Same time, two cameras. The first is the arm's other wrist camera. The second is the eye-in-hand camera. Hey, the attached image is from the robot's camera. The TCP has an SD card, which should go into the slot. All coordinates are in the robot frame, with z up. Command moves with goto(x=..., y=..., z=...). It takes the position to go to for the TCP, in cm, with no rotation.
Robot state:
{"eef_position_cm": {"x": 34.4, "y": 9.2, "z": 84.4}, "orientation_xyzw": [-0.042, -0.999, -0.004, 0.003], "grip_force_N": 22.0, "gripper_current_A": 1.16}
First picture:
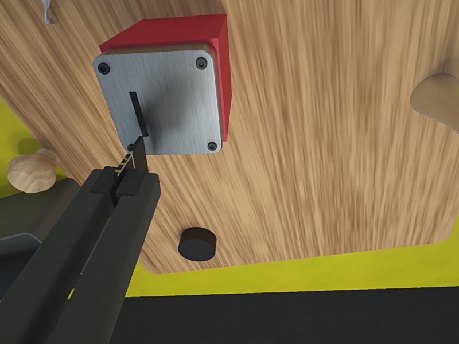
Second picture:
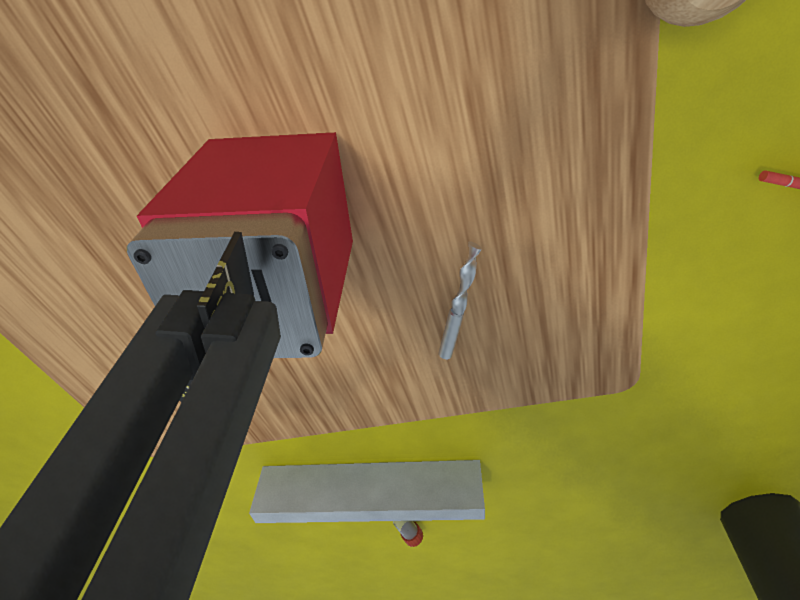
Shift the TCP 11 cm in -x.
goto(x=23.4, y=9.2, z=84.4)
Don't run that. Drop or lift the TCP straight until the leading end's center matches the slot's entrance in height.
goto(x=34.4, y=9.2, z=83.7)
